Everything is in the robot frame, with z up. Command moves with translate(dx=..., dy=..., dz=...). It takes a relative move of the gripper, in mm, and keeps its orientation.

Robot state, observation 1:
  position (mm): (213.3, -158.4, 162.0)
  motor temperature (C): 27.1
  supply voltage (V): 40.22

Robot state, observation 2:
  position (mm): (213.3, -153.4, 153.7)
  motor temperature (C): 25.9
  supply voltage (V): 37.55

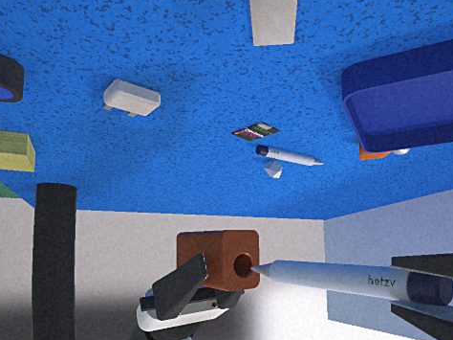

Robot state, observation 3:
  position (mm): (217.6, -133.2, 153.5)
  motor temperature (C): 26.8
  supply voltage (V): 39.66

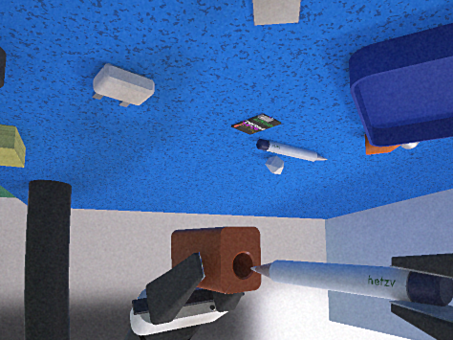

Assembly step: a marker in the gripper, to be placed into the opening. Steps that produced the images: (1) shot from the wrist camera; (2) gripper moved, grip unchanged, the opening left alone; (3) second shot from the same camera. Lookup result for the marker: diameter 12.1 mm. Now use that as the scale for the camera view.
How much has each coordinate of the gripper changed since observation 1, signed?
(4.3, 25.2, -8.5)
